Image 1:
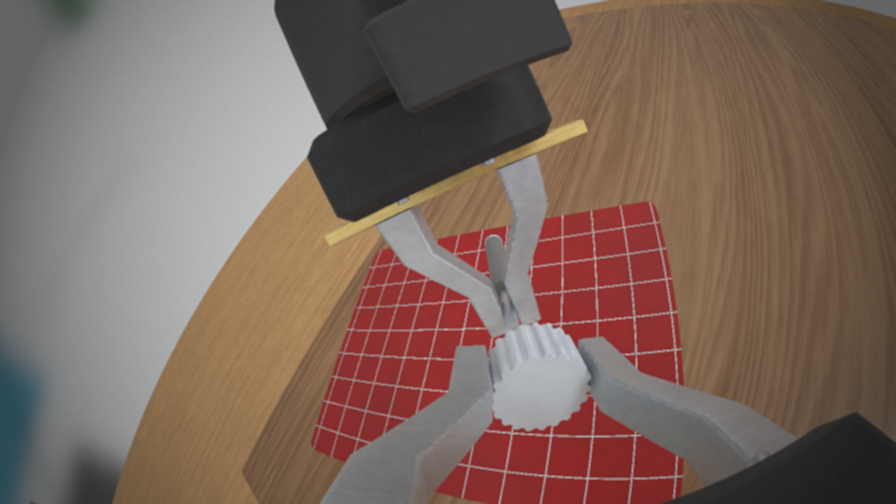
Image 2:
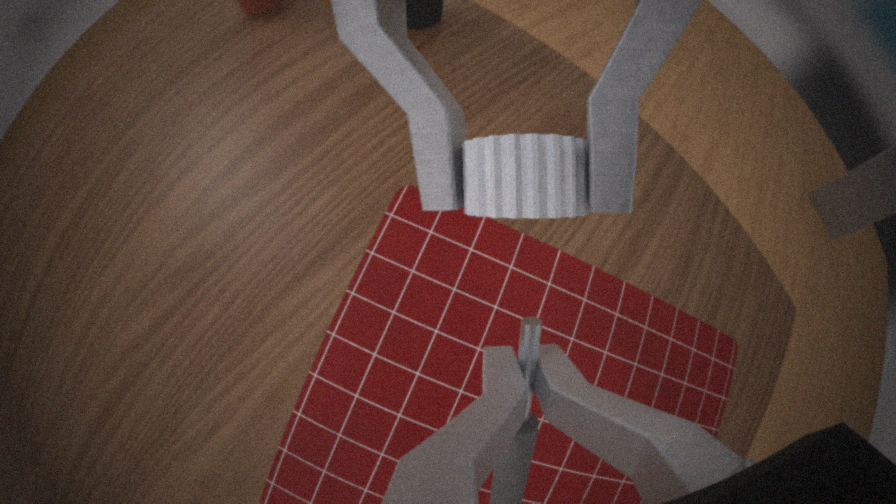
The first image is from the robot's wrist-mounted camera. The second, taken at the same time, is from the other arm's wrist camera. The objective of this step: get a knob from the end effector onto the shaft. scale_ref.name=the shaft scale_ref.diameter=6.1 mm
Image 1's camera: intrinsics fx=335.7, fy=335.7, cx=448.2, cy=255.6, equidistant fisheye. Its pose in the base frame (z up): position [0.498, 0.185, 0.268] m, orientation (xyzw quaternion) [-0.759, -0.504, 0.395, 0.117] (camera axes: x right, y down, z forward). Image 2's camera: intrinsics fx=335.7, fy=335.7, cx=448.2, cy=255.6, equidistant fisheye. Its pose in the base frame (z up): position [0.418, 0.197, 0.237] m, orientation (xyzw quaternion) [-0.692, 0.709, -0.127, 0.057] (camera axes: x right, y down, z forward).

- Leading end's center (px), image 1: [530, 362]
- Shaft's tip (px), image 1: [512, 327]
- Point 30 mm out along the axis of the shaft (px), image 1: [521, 370]
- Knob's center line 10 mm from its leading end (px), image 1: [536, 380]
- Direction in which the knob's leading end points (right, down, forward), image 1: [0.02, -0.32, 0.95]
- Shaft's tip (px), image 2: [531, 321]
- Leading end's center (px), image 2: [526, 212]
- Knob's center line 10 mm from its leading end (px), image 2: [526, 172]
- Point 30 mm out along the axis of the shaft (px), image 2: [539, 215]
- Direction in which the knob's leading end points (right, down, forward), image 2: [0.04, 0.98, 0.21]
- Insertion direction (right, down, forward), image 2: [0.00, 0.97, 0.24]
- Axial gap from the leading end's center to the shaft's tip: 31.2 mm
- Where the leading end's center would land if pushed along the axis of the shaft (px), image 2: [520, 326]
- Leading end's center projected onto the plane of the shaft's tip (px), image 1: [519, 318]

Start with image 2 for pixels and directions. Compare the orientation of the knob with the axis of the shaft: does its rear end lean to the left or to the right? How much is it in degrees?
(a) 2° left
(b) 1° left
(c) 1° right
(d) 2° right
a

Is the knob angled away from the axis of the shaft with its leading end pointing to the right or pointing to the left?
Right

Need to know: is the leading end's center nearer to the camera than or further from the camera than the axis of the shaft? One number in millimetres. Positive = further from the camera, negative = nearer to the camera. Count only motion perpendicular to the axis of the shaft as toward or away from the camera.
-3.9

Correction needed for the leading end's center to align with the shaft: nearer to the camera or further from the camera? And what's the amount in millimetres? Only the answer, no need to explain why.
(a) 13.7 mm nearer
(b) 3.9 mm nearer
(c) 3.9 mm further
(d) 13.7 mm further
c

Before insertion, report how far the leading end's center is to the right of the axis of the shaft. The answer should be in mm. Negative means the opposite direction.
-3.2

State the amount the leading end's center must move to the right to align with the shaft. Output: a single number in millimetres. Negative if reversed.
3.2
